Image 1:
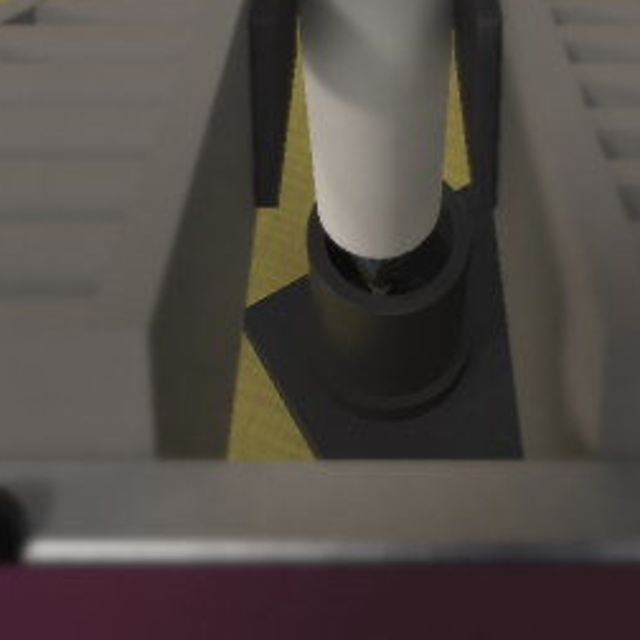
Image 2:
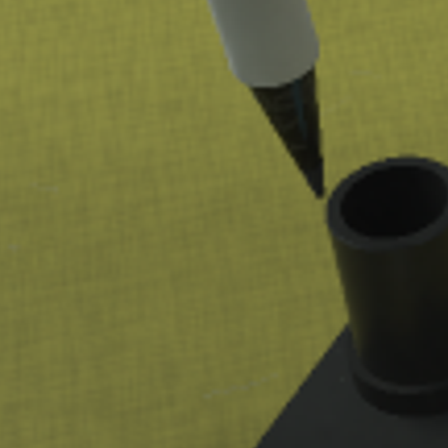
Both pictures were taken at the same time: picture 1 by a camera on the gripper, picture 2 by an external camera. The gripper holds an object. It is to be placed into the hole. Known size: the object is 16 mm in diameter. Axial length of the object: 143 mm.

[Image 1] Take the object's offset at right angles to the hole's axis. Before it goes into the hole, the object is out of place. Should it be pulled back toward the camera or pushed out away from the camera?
Pushed out

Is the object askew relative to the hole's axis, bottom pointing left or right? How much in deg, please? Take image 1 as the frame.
0°

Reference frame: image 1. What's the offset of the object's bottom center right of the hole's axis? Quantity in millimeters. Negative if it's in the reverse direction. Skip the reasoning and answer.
-1.3

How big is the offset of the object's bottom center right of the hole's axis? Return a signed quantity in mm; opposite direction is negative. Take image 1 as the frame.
-1.3

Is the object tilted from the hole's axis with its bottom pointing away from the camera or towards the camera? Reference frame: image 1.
away
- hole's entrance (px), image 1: (389, 234)
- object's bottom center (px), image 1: (380, 292)
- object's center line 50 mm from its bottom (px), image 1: (378, 150)
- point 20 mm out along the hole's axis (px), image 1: (390, 175)
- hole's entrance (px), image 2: (394, 201)
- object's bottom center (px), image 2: (320, 195)
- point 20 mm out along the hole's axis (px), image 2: (378, 123)
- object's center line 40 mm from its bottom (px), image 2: (269, 37)
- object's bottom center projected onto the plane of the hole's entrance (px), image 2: (328, 228)
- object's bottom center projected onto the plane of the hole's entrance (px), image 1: (379, 315)

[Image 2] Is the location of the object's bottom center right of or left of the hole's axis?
left

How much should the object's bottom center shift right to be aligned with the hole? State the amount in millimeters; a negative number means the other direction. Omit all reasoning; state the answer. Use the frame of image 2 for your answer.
13.1
